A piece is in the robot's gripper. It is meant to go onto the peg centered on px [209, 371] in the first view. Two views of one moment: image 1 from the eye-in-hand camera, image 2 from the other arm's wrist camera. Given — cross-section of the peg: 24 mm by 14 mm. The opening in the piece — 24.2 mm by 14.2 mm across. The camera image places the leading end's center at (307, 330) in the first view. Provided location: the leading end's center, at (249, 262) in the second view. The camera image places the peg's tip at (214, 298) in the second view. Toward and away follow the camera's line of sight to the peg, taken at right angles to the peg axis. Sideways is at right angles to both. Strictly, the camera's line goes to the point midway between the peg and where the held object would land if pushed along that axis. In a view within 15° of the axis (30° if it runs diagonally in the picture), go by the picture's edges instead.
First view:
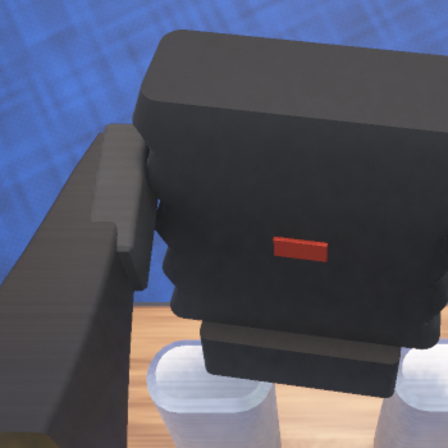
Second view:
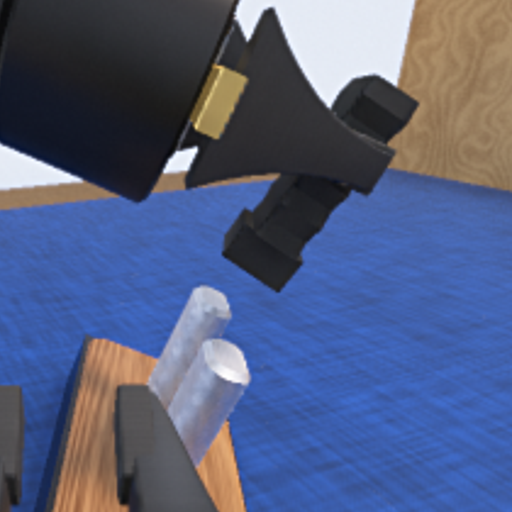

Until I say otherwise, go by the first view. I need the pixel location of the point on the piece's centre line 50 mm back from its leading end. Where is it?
(309, 117)
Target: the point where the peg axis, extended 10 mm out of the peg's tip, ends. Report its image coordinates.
(203, 352)
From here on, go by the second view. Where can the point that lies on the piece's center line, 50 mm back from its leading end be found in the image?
(365, 112)
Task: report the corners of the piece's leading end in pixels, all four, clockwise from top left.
(223, 235), (273, 268), (279, 294), (221, 255)
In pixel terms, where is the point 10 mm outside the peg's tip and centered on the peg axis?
(227, 273)
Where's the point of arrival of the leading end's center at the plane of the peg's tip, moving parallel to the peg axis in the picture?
(219, 318)
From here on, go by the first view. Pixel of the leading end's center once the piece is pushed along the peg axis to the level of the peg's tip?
(307, 371)
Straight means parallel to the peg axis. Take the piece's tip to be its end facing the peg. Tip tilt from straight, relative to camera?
9.4° toward the camera.
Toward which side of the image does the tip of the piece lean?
Left
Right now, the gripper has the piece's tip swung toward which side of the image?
Left
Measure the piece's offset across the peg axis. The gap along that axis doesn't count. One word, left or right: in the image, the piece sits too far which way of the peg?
right
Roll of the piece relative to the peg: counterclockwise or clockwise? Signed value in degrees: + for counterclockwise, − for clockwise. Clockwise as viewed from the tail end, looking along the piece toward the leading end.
-8.6
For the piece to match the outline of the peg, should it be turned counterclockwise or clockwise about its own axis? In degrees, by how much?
Counterclockwise, 8.6°
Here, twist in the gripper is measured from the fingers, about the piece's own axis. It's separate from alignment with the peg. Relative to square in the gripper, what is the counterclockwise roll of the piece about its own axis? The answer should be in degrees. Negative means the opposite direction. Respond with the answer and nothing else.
-8.5
